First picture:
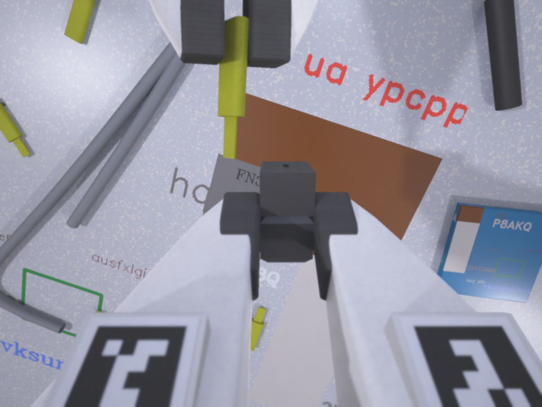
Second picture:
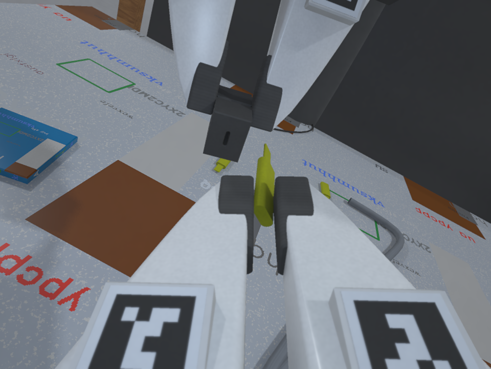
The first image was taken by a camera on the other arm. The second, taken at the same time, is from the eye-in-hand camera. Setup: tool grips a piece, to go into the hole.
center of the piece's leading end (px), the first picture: (229, 158)
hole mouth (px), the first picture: (286, 165)
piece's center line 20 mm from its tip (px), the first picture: (232, 73)
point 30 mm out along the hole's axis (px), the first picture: (287, 36)
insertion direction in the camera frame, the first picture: [0.00, 0.96, 0.27]
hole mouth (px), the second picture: (226, 138)
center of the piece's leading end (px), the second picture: (267, 148)
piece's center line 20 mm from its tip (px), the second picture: (264, 187)
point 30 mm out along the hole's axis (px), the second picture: (219, 196)
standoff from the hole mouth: 2.1 mm
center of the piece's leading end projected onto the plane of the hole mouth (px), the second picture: (267, 145)
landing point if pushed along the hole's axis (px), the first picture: (229, 166)

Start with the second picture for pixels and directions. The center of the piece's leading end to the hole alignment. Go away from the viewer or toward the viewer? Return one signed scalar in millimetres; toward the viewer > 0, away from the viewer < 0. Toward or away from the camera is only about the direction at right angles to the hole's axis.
2.6

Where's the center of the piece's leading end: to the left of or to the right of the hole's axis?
right

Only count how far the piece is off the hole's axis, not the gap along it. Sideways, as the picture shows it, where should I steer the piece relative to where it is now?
Further left

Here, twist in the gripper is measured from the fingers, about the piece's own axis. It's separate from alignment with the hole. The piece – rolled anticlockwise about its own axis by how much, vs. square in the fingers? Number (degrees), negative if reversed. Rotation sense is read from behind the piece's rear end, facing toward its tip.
24

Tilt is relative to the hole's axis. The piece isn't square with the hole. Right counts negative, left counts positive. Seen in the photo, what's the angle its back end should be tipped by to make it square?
-5°

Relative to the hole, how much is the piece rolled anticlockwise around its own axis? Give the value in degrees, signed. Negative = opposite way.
41

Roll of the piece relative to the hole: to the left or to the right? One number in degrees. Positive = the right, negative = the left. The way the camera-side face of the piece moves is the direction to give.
-41

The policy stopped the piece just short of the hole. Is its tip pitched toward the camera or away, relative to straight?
Its tip is pitched toward the camera.
